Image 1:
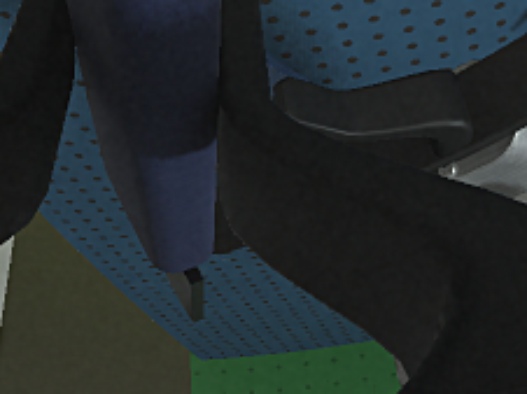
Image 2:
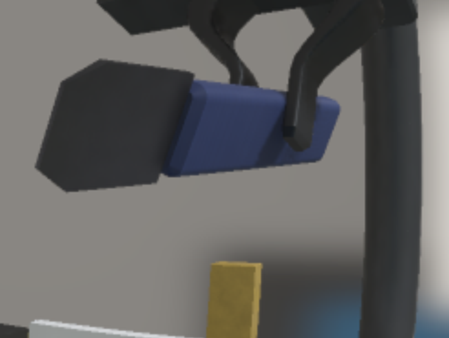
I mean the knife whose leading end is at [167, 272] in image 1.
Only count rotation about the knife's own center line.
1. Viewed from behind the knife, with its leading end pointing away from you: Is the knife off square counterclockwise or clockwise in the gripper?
Counterclockwise

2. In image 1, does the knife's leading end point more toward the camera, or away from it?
Away

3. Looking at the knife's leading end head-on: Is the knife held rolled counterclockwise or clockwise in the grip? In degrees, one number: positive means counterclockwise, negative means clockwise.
-25

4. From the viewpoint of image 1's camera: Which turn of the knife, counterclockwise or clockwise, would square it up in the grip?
Clockwise
